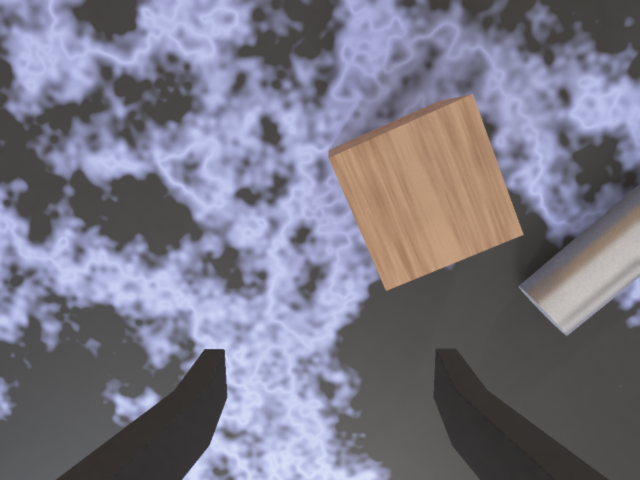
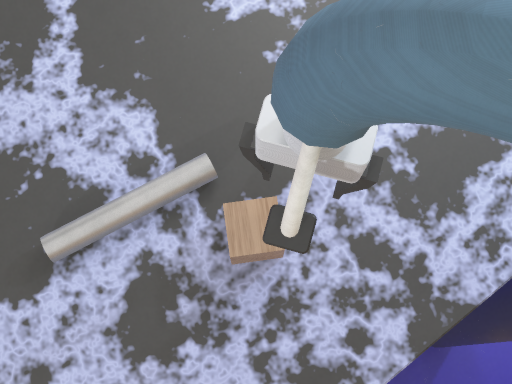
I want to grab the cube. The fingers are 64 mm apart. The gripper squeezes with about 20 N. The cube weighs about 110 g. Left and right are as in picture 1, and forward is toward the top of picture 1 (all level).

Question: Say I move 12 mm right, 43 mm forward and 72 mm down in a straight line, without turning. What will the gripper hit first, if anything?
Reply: The cube
